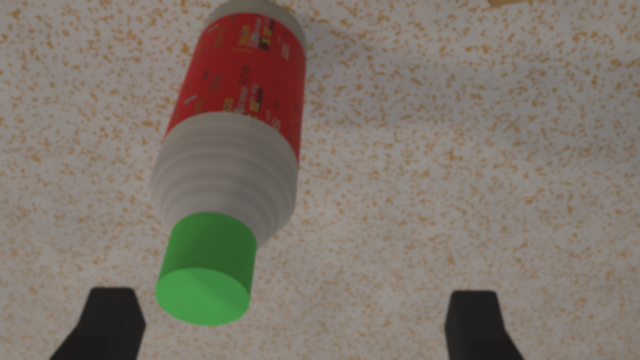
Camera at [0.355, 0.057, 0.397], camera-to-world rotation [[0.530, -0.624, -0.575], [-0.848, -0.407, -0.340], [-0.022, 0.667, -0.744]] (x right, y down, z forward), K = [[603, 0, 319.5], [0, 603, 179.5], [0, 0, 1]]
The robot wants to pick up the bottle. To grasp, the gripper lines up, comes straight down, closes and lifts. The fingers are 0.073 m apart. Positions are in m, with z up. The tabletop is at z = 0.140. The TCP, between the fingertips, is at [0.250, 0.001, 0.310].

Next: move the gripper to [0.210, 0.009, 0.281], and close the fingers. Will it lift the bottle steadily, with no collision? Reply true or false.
true

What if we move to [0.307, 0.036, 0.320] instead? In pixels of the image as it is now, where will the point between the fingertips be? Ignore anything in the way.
[279, 98]
